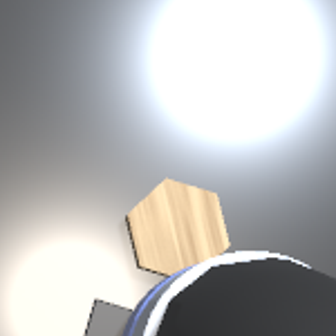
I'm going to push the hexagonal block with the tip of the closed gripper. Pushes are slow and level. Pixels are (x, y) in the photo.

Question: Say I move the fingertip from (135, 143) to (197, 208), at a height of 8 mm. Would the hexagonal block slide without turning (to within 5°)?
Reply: No.
